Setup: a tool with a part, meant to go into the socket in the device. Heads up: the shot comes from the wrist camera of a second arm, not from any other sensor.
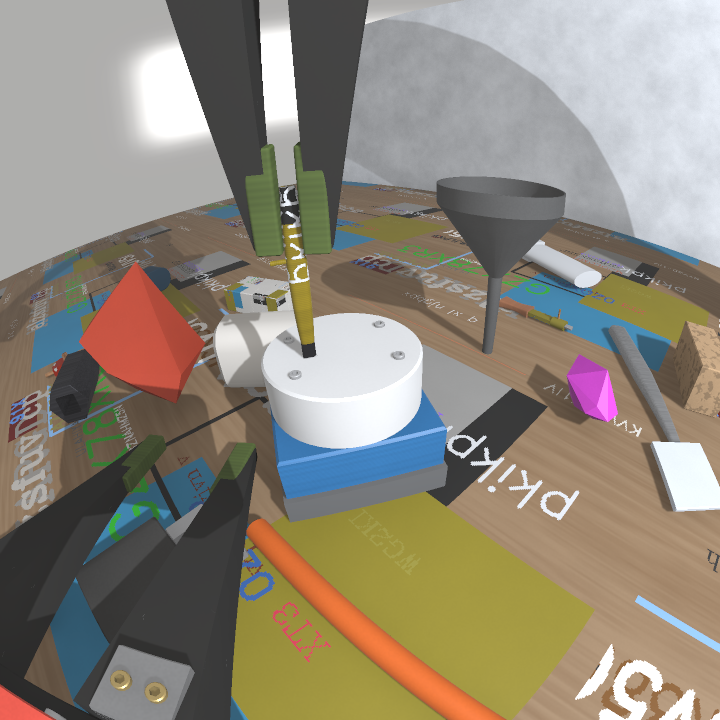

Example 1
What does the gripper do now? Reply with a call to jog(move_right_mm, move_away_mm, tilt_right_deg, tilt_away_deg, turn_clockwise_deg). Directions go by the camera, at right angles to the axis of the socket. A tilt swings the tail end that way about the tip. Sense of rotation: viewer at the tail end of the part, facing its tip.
jog(0.0, 0.0, 0, 0, 0)

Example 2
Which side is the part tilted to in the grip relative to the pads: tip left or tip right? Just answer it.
Right
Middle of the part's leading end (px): (309, 356)
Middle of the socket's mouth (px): (310, 357)
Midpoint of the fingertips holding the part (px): (294, 250)
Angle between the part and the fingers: 8 degrees

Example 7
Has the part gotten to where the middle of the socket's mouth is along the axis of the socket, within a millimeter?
Yes
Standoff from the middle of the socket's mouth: 0.2 mm
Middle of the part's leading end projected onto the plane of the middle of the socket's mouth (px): (310, 357)
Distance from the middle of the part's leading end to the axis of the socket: 0.0 mm
